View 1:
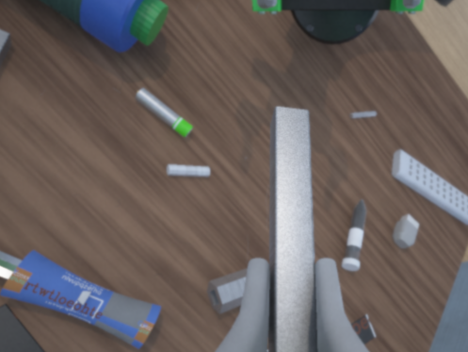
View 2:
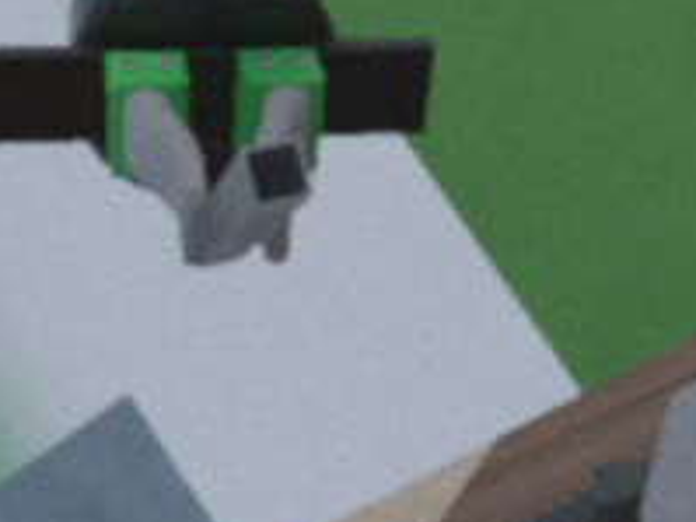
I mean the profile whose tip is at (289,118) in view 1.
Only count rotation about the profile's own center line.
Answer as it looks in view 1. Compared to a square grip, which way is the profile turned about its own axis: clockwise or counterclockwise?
Clockwise
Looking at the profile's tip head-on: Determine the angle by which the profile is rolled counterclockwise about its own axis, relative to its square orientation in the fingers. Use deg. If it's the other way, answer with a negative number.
12
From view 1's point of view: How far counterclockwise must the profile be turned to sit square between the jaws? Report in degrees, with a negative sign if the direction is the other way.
12
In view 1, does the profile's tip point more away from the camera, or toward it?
Away
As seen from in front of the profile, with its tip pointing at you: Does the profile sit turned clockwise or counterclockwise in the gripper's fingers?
Counterclockwise
